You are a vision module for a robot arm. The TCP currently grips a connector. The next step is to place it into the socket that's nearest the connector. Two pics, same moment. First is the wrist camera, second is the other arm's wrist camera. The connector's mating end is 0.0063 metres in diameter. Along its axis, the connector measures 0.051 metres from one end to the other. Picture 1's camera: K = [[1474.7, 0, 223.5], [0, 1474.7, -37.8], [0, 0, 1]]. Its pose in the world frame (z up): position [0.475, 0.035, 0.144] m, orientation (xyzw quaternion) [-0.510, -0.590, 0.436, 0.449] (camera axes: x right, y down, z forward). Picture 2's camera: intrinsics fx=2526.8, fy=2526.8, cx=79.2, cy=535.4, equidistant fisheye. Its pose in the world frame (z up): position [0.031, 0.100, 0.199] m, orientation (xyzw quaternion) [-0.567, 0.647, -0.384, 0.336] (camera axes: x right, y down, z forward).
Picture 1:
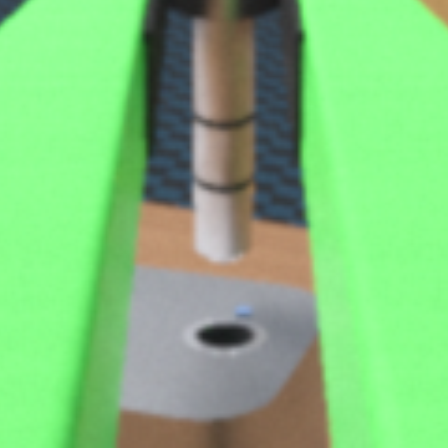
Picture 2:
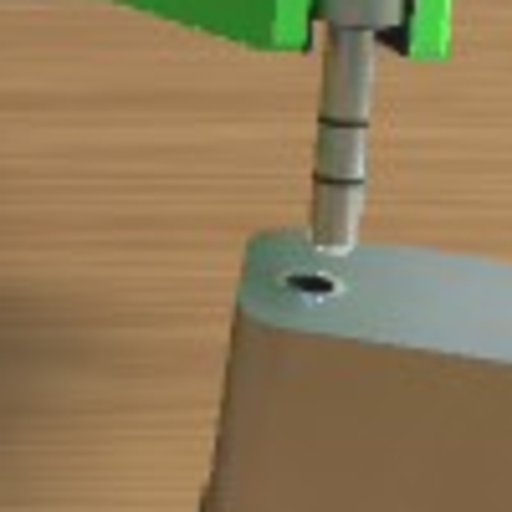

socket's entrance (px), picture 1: [225, 335]
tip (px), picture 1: [223, 252]
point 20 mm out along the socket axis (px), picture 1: [223, 159]
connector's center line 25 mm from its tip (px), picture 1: [223, 43]
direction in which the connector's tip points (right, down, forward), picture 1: [0.00, 0.94, 0.33]
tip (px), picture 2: [331, 249]
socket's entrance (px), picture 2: [310, 283]
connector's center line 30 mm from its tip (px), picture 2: [352, 18]
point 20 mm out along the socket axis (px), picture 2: [332, 141]
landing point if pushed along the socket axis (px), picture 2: [323, 301]
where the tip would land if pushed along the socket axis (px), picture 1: [224, 314]

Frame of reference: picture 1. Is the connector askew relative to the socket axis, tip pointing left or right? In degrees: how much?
0 deg

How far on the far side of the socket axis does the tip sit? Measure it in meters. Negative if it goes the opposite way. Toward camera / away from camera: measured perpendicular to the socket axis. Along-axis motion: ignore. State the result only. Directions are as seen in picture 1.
0.006

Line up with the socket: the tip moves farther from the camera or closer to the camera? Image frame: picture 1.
closer

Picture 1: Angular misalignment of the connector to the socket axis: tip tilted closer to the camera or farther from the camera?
farther

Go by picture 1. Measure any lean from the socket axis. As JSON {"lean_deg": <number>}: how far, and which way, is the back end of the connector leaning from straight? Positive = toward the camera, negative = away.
{"lean_deg": 8}

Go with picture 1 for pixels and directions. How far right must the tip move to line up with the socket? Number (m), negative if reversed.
0.000
